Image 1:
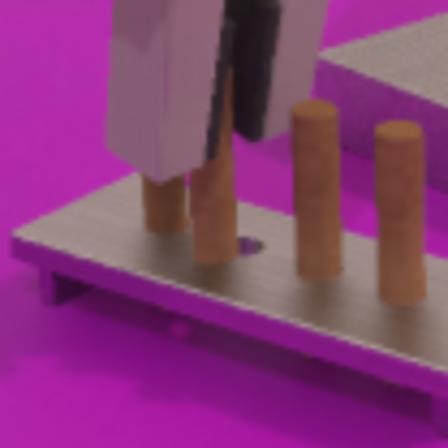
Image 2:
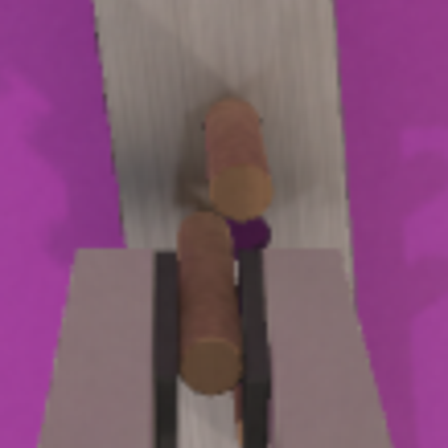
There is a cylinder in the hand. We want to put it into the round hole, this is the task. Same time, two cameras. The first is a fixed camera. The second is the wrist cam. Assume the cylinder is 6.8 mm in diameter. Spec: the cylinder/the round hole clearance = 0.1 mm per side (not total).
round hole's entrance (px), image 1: (241, 247)
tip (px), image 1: (215, 256)
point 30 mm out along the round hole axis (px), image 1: (231, 58)
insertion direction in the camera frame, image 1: [0.04, 0.91, 0.41]
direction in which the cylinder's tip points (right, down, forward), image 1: [0.04, 0.91, 0.41]
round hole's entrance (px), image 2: (243, 236)
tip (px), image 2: (204, 235)
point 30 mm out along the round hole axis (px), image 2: (256, 334)
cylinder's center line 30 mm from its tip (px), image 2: (209, 333)
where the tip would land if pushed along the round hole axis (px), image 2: (204, 234)
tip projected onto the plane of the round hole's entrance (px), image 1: (215, 257)
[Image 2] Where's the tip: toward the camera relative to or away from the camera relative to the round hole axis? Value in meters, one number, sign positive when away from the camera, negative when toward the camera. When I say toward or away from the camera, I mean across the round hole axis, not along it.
-0.0007
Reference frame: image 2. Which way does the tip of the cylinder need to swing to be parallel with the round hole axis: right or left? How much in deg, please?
0 deg
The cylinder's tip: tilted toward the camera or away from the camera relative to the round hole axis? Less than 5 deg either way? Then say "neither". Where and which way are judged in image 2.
neither
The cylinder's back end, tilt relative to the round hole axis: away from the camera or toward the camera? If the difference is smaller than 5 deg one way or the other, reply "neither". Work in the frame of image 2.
neither
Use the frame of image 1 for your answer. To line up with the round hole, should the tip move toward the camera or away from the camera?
away
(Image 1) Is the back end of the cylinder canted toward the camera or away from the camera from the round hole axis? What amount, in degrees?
0 deg
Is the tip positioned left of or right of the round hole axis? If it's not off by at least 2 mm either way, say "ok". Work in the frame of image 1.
left
